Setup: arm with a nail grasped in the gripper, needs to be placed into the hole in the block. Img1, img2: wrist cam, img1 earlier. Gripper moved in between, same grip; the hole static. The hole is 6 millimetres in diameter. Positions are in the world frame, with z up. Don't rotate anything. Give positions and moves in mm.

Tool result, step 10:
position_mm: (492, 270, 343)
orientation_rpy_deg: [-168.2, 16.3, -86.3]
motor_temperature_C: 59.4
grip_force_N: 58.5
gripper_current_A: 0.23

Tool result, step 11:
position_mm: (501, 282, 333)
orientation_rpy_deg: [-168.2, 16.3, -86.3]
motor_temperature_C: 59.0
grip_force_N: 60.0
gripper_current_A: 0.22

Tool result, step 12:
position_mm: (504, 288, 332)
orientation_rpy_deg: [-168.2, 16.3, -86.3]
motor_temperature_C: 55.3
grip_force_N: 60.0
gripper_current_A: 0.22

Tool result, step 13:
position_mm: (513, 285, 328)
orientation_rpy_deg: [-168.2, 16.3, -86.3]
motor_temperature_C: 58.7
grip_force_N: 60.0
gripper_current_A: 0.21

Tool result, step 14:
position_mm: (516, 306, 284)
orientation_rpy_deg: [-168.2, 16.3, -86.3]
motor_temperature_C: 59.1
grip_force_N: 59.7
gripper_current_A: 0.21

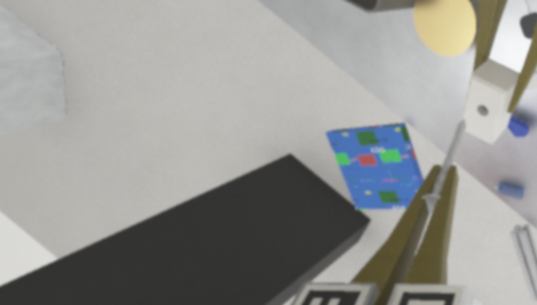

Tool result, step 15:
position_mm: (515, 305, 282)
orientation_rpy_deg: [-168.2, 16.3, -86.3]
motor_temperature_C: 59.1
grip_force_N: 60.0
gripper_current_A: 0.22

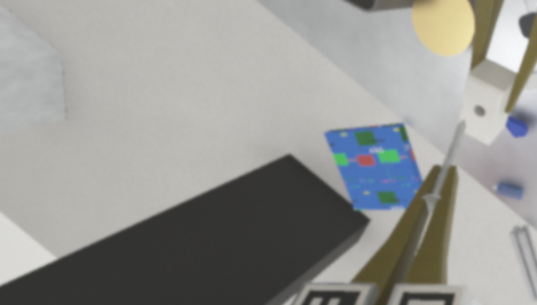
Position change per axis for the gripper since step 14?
(-1, -1, -2)
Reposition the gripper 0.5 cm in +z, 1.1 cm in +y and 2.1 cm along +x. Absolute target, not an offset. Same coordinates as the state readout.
(536, 316, 287)
